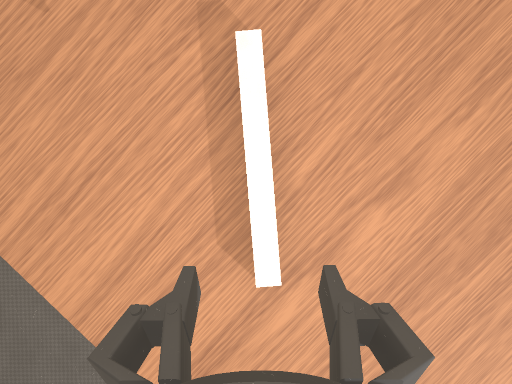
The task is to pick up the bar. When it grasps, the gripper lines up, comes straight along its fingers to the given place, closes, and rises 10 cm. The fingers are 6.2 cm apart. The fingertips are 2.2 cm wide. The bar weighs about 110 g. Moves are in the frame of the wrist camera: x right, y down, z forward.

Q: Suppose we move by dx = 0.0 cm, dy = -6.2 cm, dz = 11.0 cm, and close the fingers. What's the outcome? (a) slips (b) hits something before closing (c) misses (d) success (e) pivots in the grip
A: d

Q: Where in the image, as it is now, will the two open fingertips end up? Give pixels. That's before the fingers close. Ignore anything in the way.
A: [223, 173] and [292, 172]

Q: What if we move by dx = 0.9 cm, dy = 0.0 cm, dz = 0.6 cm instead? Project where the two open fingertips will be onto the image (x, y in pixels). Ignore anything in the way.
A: [218, 275] and [335, 275]

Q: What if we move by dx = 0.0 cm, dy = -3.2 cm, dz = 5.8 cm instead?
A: [214, 210] and [302, 209]

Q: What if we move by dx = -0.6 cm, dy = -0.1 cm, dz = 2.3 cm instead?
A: [196, 265] and [301, 265]

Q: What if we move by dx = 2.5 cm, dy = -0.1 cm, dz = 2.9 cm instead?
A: [248, 263] and [350, 262]
